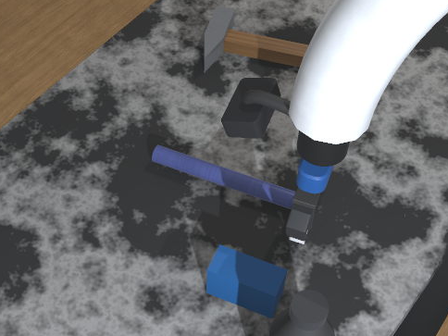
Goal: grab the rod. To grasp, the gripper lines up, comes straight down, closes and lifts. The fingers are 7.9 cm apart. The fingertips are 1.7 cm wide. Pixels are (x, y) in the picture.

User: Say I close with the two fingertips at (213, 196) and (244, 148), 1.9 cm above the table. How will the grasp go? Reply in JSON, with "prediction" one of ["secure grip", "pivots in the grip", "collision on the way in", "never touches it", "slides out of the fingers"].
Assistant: {"prediction": "slides out of the fingers"}
